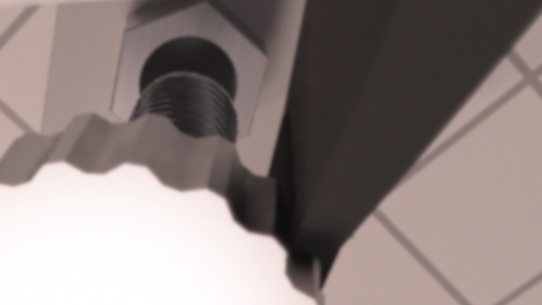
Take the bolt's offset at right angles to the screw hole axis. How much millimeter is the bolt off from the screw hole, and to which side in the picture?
1 mm to the left
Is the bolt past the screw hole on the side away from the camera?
No
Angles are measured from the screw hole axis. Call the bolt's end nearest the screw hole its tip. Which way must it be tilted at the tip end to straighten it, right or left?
left
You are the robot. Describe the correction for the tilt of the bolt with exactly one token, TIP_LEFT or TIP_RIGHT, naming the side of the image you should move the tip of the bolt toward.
TIP_LEFT
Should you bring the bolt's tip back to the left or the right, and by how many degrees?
The left, 7°
